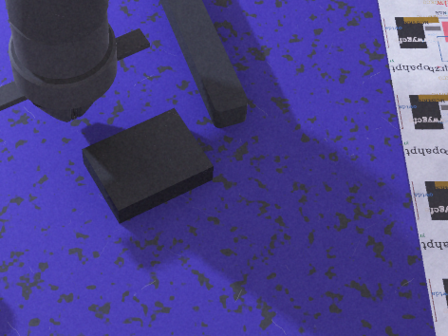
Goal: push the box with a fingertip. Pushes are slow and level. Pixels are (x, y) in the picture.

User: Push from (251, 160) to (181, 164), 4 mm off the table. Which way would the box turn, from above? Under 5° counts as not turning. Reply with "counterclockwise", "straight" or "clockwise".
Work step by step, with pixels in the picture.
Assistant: In the picture, it goes mostly left.
The center of mass is at (147, 164).
The push's line passes through the center of mass.
Pushing left, through the center of mass, slides it with almost no turn.
Answer: straight
